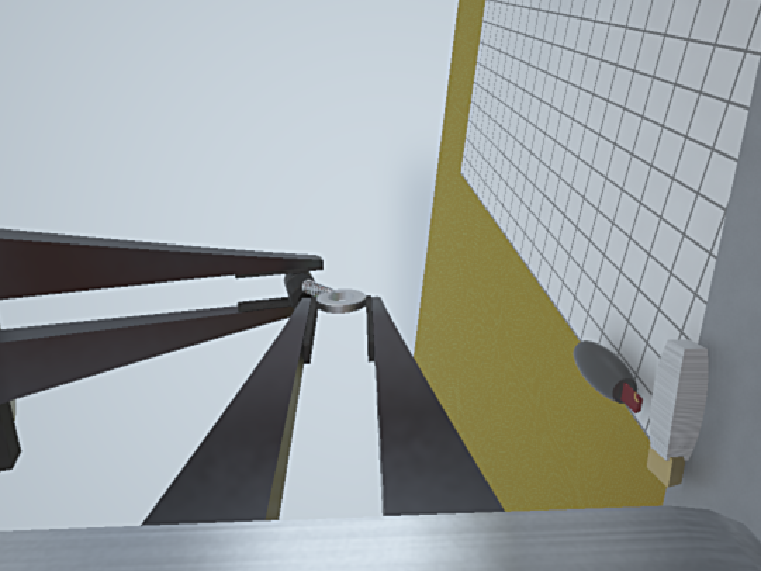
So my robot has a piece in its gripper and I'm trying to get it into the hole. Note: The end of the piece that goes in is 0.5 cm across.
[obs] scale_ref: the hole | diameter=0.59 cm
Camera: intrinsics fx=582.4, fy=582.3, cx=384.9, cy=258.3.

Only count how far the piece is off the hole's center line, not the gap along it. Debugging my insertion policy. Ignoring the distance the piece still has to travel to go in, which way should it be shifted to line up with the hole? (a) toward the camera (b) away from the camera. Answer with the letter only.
b
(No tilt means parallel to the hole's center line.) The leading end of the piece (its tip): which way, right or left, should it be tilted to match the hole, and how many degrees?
Right, 22.3°
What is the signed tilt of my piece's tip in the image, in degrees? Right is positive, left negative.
-22.3°
